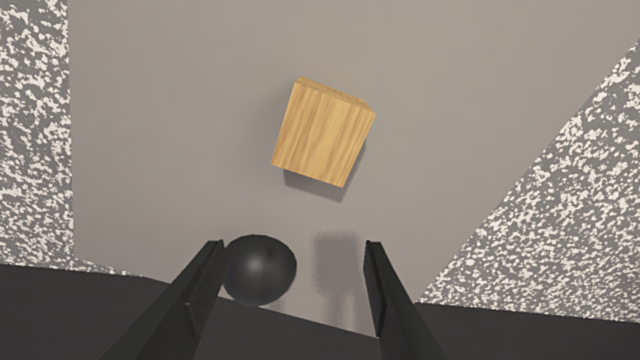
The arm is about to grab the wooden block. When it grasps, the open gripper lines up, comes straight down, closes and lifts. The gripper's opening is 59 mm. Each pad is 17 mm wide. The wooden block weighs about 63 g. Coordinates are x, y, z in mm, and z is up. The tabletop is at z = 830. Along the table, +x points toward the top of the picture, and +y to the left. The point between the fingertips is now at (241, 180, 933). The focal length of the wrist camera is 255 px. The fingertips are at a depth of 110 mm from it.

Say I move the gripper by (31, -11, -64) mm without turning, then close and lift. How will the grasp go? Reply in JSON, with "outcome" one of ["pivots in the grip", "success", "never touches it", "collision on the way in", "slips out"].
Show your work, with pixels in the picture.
Open fingertips: (270, 138) and (369, 139)
Their height above the table: 40 mm
Way in: clear.
The fingers overlap it by 5 mm from their tips.
Width at the pads: 55 mm
Once gripped, the pads press on it about 15° from head-on.
Weight: about 63 g
Center of mass: (320, 129), 1 mm horizontally from the middle of where it's gripped
The pads can hold that.
Answer: {"outcome": "success"}

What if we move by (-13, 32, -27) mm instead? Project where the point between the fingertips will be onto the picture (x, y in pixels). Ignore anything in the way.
(242, 237)

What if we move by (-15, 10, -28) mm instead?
(283, 238)

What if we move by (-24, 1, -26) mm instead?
(298, 254)

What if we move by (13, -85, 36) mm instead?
(584, 309)
